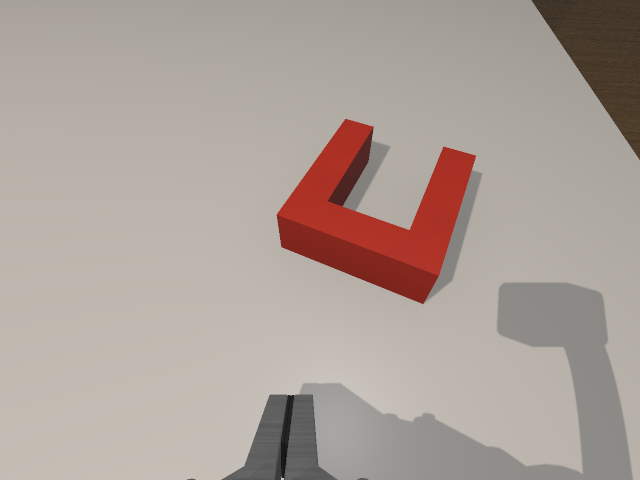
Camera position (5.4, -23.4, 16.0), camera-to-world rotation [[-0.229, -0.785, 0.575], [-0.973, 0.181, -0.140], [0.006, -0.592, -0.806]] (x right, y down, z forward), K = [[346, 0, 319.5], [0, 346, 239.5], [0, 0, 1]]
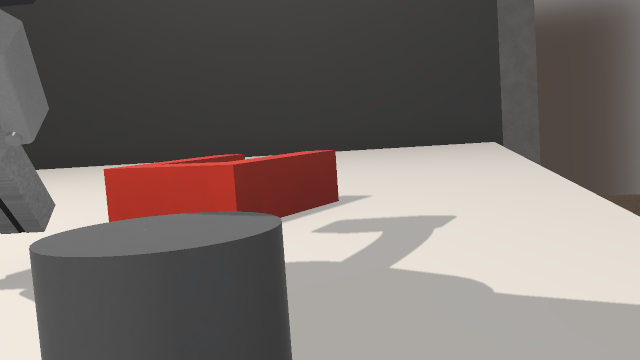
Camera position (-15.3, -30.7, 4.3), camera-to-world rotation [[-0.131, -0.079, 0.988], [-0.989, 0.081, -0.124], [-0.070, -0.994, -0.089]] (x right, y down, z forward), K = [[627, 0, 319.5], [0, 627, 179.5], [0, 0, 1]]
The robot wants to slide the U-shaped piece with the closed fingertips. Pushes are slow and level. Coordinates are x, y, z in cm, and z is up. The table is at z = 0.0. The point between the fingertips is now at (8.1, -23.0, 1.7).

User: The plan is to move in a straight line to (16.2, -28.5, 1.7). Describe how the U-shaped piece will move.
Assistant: It slides along with almost no turn.

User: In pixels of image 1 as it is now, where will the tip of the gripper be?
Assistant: (364, 222)

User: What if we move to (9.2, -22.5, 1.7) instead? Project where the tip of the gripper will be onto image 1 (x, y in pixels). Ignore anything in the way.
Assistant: (272, 384)

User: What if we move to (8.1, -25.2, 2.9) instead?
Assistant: (347, 389)

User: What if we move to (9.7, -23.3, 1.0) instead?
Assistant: (291, 371)
